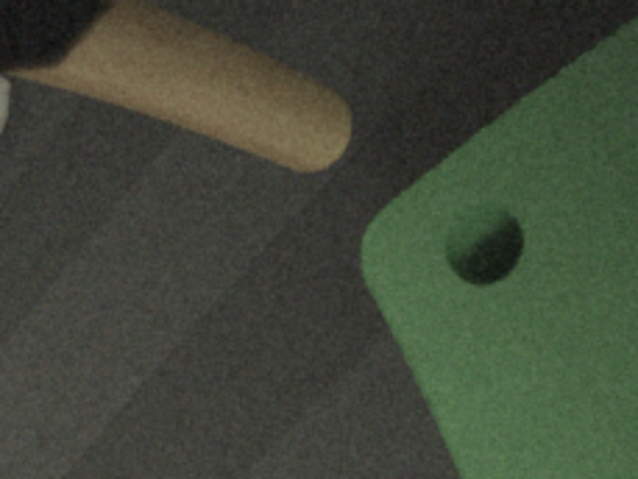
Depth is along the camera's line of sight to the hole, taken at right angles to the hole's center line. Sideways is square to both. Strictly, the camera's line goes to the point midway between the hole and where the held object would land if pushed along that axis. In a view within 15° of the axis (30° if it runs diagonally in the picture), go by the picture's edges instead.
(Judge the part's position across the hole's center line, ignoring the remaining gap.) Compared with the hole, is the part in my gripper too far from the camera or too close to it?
It's too far from the camera.

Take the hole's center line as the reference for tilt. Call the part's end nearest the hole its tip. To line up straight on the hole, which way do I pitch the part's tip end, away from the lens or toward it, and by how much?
Toward the lens, 8°

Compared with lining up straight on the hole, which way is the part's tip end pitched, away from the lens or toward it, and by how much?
Away from the lens, 8°

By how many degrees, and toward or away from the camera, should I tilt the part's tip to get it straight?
8 degrees, toward the camera.

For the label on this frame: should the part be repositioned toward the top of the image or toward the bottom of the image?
Bottom

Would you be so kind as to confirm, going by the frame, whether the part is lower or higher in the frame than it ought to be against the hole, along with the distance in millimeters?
Higher, 1.3 mm
